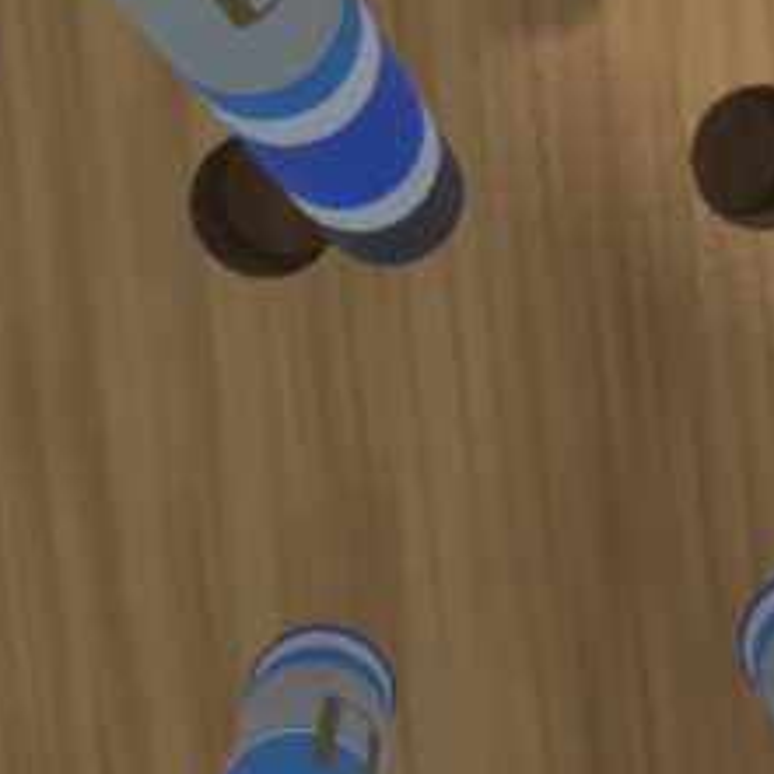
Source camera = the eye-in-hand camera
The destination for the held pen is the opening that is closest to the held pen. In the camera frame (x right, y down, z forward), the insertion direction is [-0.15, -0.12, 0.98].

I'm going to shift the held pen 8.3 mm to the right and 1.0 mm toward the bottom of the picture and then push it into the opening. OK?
No. That move goes the wrong way. Swing the held pen's tail end 7 deg to the right and 12 deg toward the bottom of the picture, pivoting on its leading end. Shift the held pen 8.3 mm to the left and 1.0 mm toward the bottom of the picture. Then slide it straight in.
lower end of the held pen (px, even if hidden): (390, 195)
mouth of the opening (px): (265, 204)
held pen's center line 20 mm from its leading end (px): (342, 129)
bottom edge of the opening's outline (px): (267, 279)
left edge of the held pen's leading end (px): (331, 196)
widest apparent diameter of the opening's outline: 153 px
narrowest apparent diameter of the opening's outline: 148 px
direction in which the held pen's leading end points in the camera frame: [-0.03, 0.10, 0.99]
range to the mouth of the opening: 23.1 cm
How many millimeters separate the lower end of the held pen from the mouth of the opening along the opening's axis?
Hard to tell from nearly end-on: roughly 0 to 24 mm. A look from the side would help.
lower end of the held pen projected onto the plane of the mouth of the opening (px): (393, 189)
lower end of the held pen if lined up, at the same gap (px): (254, 211)
